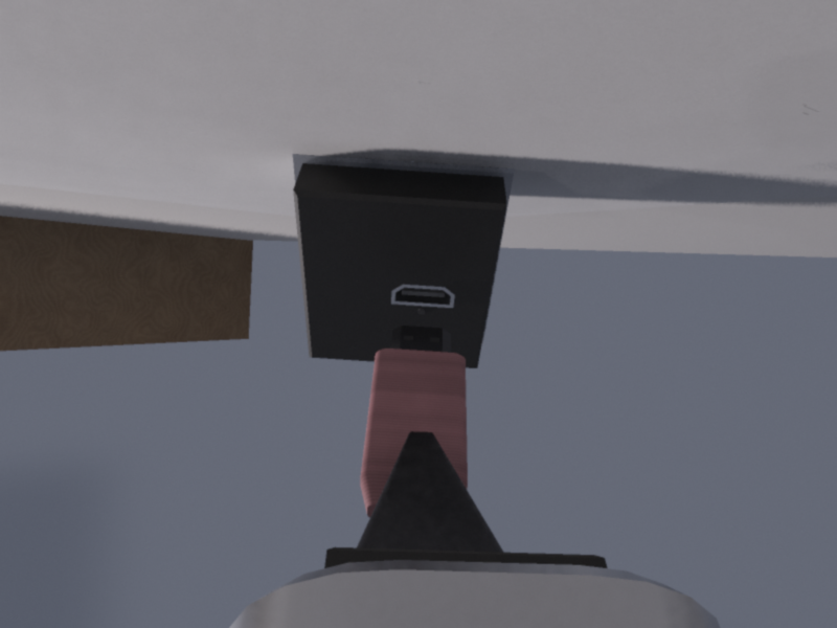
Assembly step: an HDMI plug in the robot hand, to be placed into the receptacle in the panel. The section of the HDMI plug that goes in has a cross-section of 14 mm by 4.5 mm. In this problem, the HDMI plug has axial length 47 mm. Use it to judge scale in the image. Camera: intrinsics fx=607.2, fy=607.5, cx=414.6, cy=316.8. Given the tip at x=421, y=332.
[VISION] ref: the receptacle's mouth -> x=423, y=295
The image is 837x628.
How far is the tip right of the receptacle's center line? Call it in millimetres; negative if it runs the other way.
0.1

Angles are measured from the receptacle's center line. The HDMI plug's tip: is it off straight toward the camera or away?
Toward, by 2°.

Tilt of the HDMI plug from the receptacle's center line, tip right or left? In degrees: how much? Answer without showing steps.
0°

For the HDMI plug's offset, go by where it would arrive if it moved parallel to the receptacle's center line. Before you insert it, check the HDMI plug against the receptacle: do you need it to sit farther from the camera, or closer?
Farther

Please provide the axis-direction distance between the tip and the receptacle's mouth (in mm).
15.1 mm

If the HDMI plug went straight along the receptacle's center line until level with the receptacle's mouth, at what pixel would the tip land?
x=423, y=292

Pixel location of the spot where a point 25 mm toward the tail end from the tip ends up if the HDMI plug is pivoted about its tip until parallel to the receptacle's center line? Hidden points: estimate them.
x=417, y=414

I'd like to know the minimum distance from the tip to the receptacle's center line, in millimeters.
1.3 mm
